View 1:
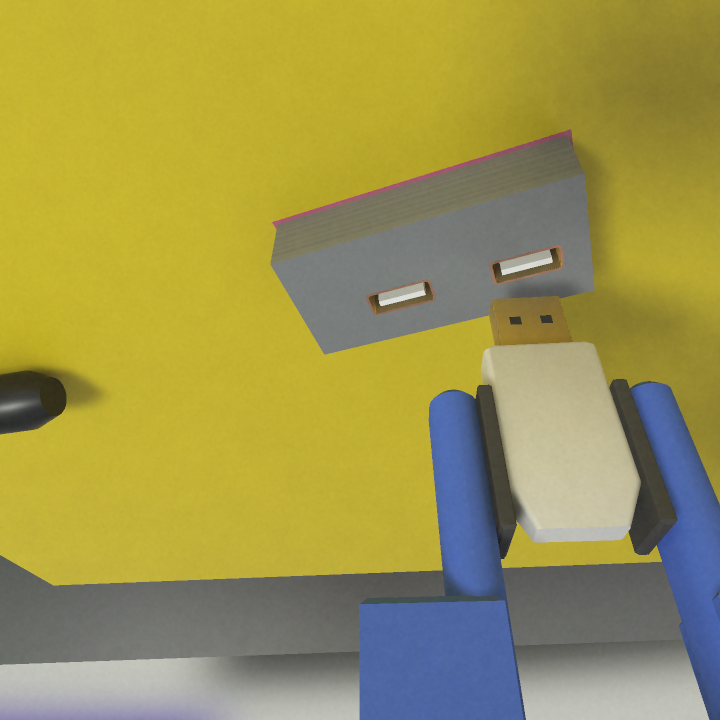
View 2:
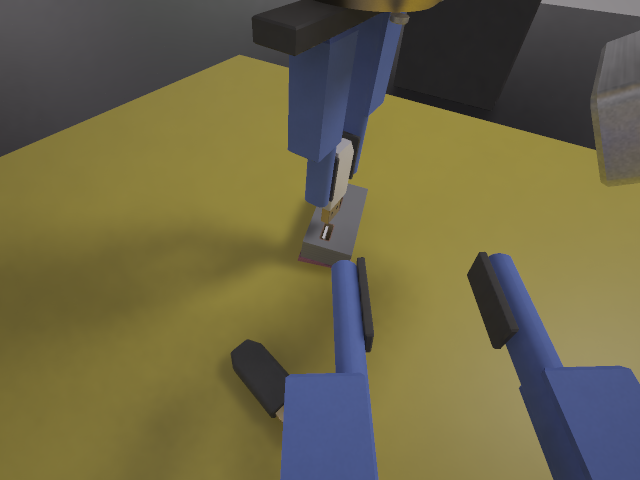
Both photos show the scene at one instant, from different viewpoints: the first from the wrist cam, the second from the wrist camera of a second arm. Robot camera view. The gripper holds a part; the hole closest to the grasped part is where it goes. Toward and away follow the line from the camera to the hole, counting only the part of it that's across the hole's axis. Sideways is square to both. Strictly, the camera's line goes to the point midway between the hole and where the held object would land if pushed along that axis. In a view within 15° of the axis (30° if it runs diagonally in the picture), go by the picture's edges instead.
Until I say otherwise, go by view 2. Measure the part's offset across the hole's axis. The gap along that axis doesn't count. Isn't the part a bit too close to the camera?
No
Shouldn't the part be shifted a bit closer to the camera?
Yes
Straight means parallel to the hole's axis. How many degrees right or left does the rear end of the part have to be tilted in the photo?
3.1° right.
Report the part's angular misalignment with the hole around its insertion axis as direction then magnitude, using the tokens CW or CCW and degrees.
CW 16.1
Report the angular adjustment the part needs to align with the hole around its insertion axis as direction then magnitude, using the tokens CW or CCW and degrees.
CCW 16.1
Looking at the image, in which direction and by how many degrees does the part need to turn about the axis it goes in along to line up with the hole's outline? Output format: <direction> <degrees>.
counterclockwise 16.1
